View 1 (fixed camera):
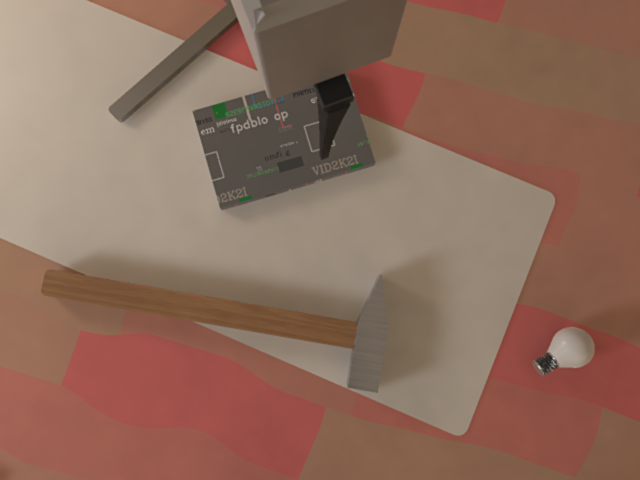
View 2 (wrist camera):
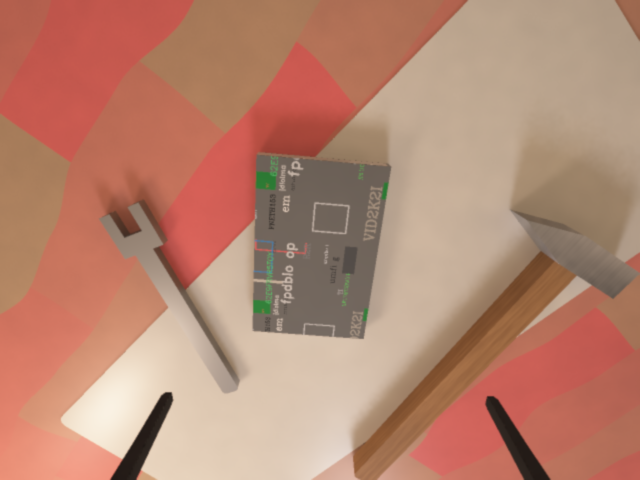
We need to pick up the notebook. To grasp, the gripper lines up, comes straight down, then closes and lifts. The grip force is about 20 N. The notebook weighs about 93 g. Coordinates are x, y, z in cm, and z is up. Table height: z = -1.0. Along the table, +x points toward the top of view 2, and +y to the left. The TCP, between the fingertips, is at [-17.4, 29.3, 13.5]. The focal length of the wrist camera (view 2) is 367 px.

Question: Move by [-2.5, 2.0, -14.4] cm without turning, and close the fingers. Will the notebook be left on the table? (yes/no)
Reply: yes

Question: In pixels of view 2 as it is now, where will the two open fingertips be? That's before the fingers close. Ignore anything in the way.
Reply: [224, 267] and [367, 269]

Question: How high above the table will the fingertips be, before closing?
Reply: 0.1 cm

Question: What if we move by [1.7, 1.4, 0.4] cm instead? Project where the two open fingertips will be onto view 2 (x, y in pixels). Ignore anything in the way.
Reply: [112, 363] and [454, 367]

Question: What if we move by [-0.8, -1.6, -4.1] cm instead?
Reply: [246, 338] and [479, 342]

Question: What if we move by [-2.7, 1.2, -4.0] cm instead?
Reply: [187, 374] and [411, 377]

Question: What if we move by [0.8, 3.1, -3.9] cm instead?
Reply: [130, 307] and [375, 311]

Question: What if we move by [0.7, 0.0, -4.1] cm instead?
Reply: [206, 308] and [448, 312]

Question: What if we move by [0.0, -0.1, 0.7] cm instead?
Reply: [166, 414] and [497, 418]

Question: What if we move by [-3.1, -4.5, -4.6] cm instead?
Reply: [314, 371] and [529, 374]
